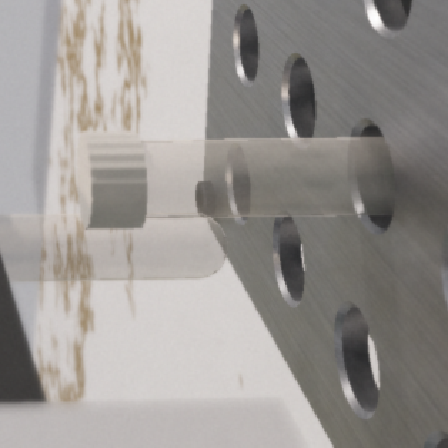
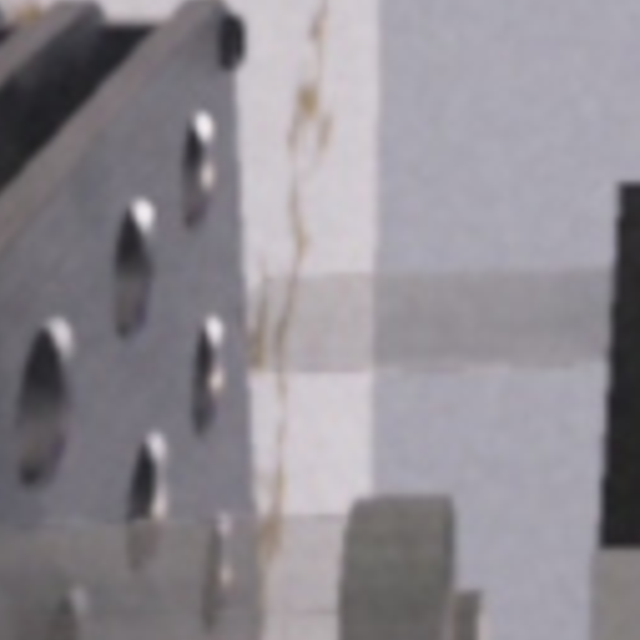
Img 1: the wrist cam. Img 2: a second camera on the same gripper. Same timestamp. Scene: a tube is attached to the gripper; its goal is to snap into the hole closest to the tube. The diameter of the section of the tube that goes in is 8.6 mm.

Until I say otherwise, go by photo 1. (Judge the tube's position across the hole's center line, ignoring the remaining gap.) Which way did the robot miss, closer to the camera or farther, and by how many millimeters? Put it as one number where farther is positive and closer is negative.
-4.7 mm
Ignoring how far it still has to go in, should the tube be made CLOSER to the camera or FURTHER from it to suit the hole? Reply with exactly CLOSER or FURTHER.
FURTHER
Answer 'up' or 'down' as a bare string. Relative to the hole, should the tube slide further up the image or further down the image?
down
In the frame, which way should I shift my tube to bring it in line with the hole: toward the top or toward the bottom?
bottom
